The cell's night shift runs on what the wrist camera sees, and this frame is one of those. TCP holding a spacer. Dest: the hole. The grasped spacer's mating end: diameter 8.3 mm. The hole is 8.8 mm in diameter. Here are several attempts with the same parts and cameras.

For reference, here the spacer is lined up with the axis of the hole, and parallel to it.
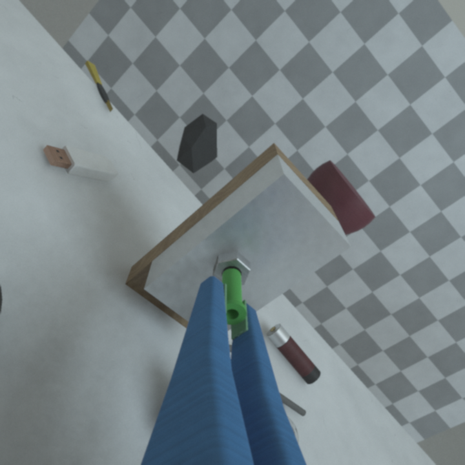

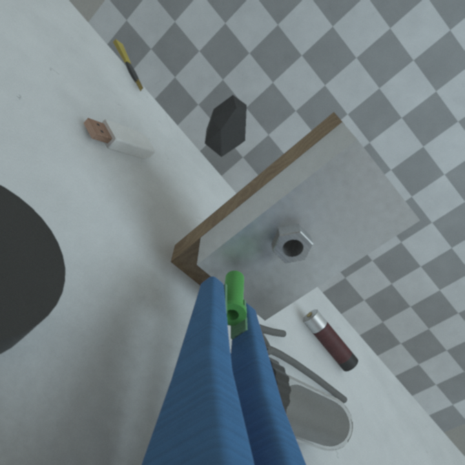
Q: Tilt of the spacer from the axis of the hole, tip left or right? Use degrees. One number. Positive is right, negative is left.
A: +2

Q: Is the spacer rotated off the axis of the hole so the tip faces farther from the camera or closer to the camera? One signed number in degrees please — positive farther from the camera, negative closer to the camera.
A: +3

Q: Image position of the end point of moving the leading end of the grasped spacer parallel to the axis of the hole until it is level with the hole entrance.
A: (234, 277)

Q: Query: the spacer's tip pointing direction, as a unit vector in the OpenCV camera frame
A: [0.05, -0.49, 0.87]

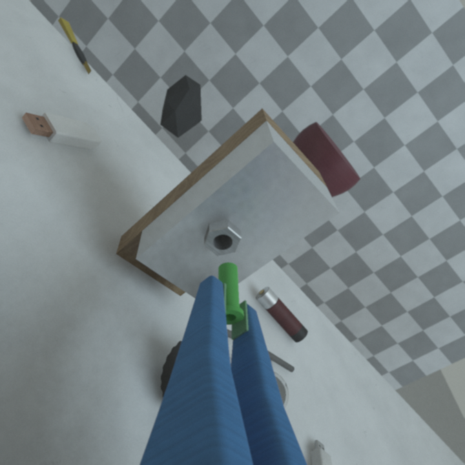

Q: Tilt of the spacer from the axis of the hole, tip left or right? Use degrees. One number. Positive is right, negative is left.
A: +2

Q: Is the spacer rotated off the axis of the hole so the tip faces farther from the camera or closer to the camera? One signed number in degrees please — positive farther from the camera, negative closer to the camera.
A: -11

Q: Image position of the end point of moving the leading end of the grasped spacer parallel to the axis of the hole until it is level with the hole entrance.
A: (226, 250)

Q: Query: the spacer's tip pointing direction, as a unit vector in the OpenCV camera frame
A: [-0.03, -0.73, 0.68]

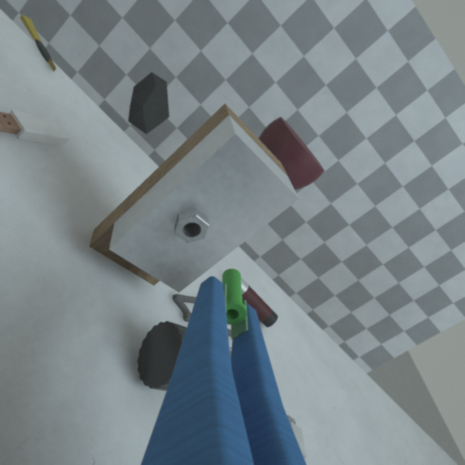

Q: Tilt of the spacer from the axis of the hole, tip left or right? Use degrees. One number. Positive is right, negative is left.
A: +7

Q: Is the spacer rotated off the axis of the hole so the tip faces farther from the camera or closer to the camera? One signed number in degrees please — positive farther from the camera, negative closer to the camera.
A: +7

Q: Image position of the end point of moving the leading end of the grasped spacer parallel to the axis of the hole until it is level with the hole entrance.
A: (224, 239)

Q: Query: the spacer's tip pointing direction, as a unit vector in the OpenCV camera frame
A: [-0.01, -0.52, 0.86]

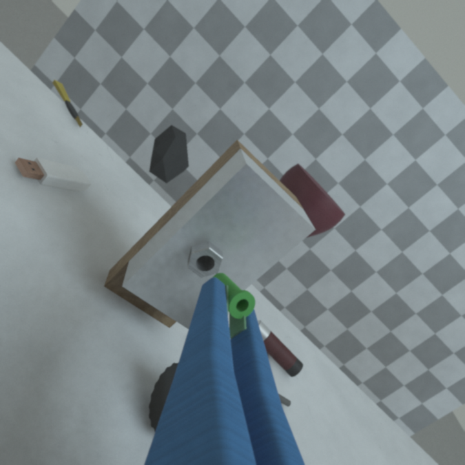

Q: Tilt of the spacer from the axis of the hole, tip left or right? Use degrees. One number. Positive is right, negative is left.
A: -19

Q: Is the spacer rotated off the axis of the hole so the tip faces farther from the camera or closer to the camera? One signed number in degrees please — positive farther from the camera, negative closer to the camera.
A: +10

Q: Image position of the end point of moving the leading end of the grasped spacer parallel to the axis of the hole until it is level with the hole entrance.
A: (217, 266)

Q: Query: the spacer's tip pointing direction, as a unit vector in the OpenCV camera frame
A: [-0.40, -0.27, 0.87]

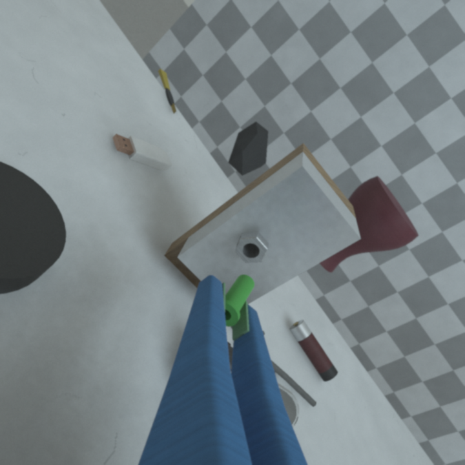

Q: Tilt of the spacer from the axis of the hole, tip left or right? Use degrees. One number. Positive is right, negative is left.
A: +12

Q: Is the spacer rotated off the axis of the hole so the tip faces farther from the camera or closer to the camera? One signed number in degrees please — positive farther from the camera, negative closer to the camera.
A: +1

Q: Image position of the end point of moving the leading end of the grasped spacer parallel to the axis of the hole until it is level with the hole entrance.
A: (253, 248)

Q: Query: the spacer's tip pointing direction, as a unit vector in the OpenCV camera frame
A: [0.37, -0.40, 0.84]

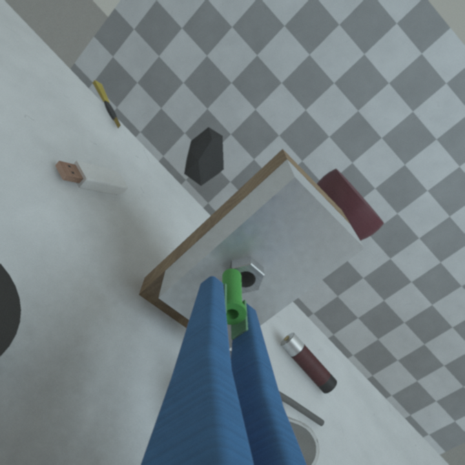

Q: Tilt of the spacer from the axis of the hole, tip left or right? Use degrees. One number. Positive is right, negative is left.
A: 0

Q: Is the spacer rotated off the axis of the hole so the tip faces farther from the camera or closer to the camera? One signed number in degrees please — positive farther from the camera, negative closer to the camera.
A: -2

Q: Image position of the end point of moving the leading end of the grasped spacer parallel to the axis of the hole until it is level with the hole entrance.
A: (231, 275)

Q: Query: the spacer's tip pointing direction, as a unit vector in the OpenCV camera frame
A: [-0.01, -0.52, 0.86]

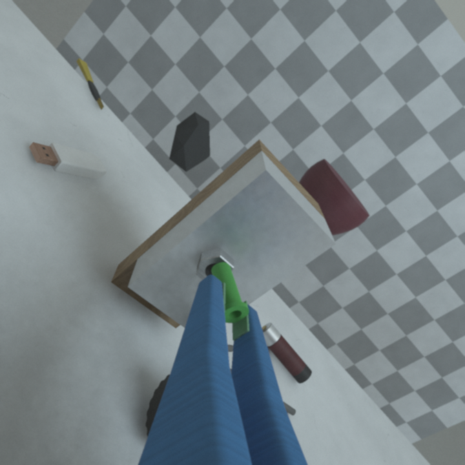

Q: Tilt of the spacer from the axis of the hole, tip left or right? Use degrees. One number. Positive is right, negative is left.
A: -15

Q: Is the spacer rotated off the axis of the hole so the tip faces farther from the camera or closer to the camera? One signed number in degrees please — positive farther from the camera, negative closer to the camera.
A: -12

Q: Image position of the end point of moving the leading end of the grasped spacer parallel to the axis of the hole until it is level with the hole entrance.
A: (220, 266)

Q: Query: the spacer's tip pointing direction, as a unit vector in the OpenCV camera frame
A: [-0.25, -0.67, 0.69]
